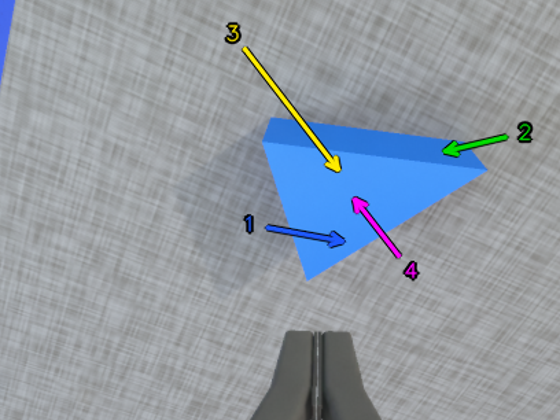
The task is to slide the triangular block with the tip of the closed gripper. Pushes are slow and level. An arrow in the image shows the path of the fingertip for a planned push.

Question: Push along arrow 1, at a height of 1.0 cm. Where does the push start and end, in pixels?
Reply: From (267, 227) to (342, 241)

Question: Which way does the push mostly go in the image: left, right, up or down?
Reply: right

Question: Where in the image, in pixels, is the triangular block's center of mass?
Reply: (349, 184)

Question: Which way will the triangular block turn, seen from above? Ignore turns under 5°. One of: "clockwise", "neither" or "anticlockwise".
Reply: anticlockwise
